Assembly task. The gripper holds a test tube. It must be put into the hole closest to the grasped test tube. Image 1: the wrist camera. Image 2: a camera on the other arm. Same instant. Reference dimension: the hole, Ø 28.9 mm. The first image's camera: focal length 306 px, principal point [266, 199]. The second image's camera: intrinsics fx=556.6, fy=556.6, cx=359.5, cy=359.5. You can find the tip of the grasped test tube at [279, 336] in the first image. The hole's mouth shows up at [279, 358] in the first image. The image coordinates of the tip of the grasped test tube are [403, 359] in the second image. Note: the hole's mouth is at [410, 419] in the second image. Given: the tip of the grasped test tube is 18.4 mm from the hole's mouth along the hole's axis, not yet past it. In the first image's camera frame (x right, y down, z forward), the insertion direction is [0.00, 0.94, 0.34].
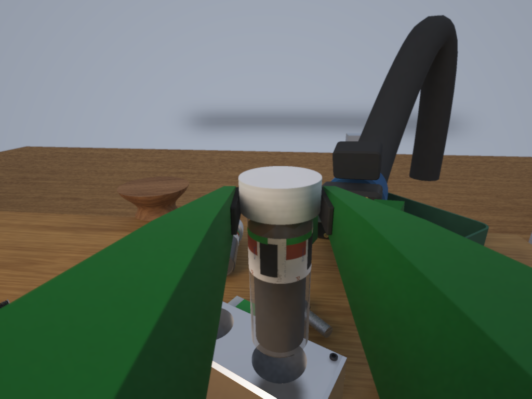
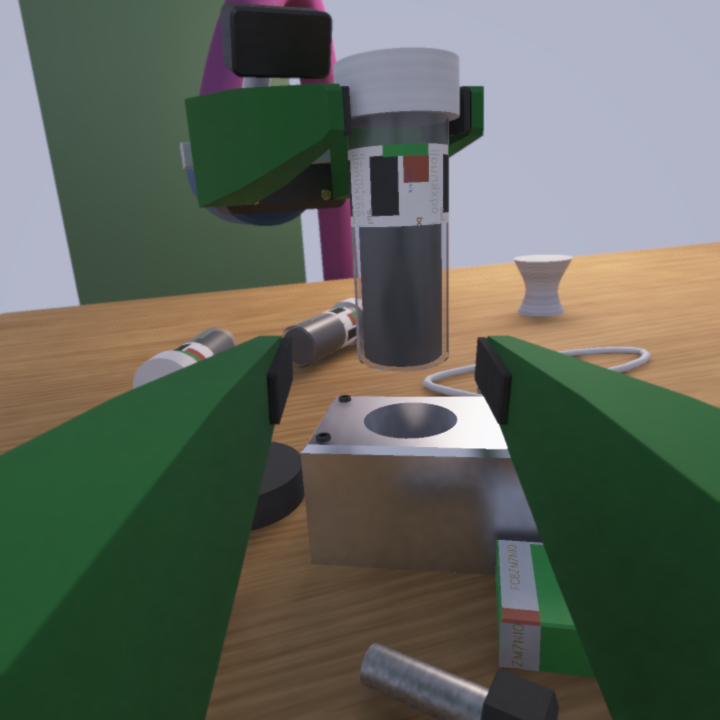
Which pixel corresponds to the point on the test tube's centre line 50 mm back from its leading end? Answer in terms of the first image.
[279, 245]

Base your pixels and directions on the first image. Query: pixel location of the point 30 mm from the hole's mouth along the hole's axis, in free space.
[280, 311]

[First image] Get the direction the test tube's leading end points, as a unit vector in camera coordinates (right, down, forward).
[0.01, 0.94, 0.34]

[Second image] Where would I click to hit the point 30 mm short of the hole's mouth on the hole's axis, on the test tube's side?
[407, 324]

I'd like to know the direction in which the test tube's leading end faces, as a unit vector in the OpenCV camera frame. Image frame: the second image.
[0.04, 0.96, 0.28]

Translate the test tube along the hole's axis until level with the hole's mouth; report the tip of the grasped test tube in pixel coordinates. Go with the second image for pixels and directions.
[405, 415]

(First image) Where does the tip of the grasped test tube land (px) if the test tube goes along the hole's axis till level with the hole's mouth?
[279, 364]

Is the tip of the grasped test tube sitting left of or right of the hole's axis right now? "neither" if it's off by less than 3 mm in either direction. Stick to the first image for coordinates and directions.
neither

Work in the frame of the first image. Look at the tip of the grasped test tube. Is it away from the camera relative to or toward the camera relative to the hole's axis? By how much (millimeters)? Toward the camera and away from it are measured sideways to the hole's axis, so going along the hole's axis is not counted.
toward, 3.6 mm

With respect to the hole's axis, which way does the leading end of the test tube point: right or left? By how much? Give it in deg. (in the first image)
right, 1 deg
